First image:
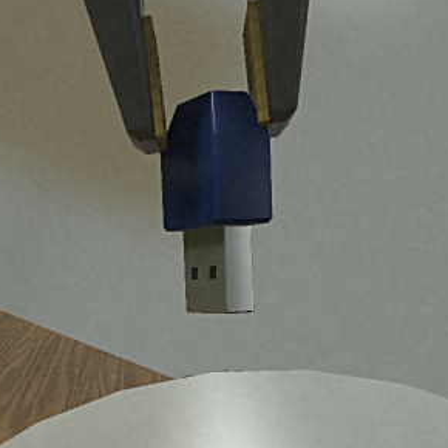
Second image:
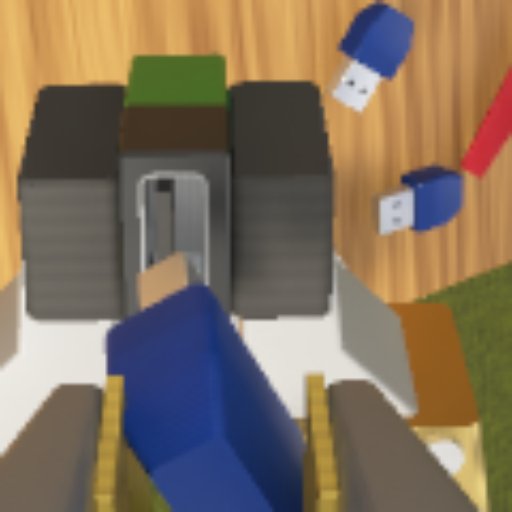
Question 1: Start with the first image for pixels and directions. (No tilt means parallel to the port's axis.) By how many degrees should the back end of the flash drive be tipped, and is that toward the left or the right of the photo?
4°, toward the left.
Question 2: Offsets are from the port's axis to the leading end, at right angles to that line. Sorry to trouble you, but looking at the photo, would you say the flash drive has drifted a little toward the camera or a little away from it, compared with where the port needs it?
toward
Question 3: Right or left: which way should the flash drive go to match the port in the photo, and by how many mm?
Left, 1.8 mm
